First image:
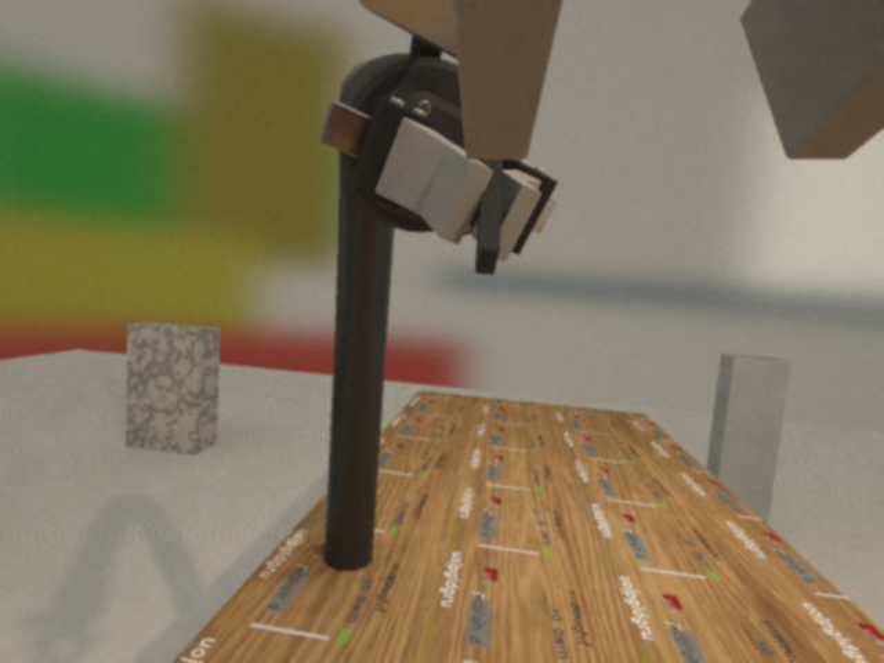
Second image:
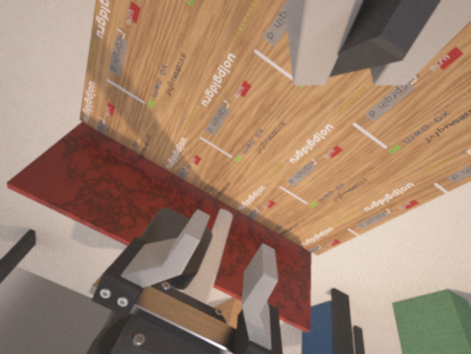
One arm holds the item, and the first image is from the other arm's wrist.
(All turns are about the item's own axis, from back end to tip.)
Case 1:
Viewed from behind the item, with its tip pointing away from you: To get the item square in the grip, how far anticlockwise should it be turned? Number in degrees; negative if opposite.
27
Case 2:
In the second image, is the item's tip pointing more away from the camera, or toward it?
away
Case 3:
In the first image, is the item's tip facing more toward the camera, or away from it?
toward
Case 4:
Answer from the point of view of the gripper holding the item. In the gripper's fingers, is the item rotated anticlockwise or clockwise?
clockwise
